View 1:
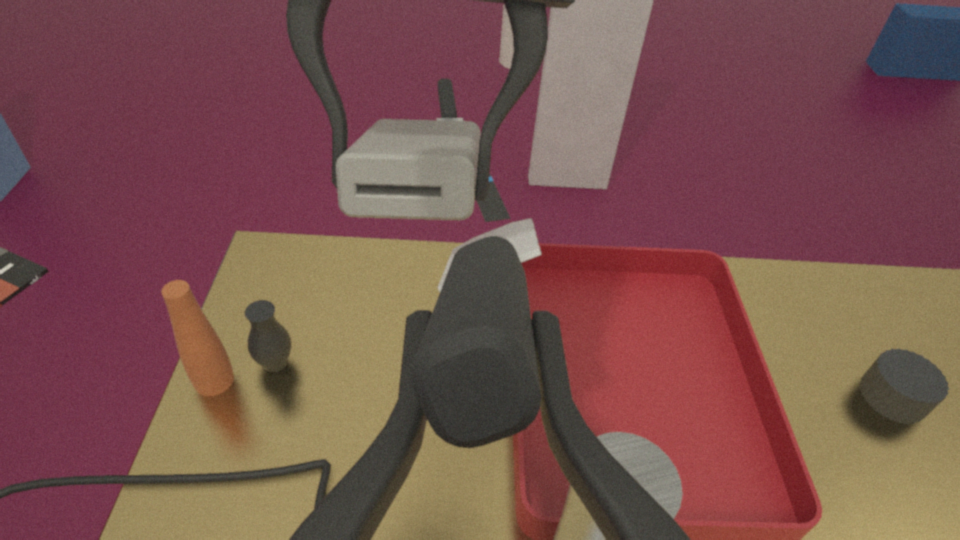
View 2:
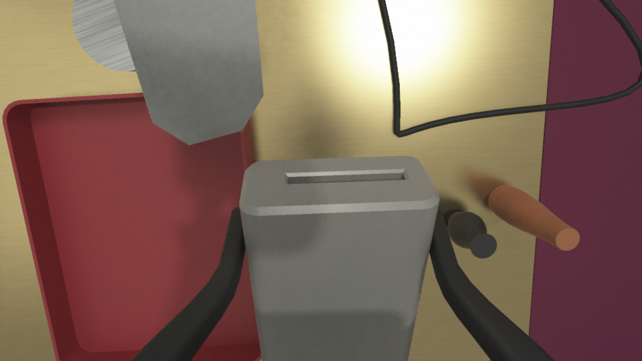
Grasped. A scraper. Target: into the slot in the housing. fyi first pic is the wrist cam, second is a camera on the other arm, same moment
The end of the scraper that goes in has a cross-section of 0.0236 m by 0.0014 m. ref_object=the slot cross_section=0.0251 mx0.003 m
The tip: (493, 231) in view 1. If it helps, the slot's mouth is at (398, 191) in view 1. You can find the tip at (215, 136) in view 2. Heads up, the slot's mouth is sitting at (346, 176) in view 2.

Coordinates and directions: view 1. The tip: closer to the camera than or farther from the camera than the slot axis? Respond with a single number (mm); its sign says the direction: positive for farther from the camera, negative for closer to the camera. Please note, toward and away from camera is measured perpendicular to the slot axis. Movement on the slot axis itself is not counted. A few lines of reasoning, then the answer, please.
View 1: tip at (493, 231), slot at (398, 191)
View 2: tip at (215, 136), slot at (346, 176)
Let g be the gap along the axis, d the offset away from view 1's camera, and s the offset to the right in view 1
s ≈ 29.9 mm
In view 1 it looks -3.2 mm out along the axis: 0.32 g + 0.92 d - 0.24 s = -3.2
In view 2 it looks 7.8 mm out along the axis: 0.83 g + 0.55 d + 0.07 s = 7.8
Solving: g = 5.2 mm, d = 2.5 mm
Answer: 2.5

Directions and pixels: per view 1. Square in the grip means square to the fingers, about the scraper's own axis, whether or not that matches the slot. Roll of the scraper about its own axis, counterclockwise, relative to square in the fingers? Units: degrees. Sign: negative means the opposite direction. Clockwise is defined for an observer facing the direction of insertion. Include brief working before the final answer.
Across its tip, its midline runs from (474, 238) to (512, 223)
Square in the fingers, that would run from (472, 230) to (514, 231)
So it's rolled about 23° counterclockwise
Answer: 23

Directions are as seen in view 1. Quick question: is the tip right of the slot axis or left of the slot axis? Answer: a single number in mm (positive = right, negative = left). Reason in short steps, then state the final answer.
Tip at (493, 231), slot at (398, 191)
Gap along the axis ≈ 5.3 mm
Pushed straight in, it lands at (493, 225)
Its miss has a component of 100.8 px right
Scale that way ≈ 3.37 px/mm
Offset = 100.8 / 3.37 = 29.9 mm
Answer: 29.9

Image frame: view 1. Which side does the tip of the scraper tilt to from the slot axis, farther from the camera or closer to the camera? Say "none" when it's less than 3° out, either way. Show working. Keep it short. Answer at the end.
Tip at (493, 231)
50 mm back along its center line: (488, 272)
If it were straight, that would be at (490, 308)
The difference has a component of 32.9 px closer to the camera
At about 4.21 px/mm, that's 32.9 / 4.21 = 7.8 mm
Its back end leans asin(7.8 / 50) = 9° that way, so its tip points farther from the camera
Answer: farther

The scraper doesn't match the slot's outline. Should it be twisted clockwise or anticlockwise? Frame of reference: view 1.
clockwise

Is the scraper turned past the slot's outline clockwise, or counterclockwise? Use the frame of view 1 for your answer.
counterclockwise
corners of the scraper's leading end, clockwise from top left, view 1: (473, 237), (512, 222), (513, 224), (474, 240)
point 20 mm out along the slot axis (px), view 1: (386, 212)
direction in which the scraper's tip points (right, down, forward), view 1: [0.04, -0.24, 0.97]
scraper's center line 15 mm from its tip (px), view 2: (203, 76)
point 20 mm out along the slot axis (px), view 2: (349, 87)
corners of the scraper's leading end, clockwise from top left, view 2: (188, 143), (241, 128), (242, 130), (189, 145)
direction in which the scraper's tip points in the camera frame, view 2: [-0.02, 0.72, 0.69]
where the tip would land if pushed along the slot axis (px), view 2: (219, 157)
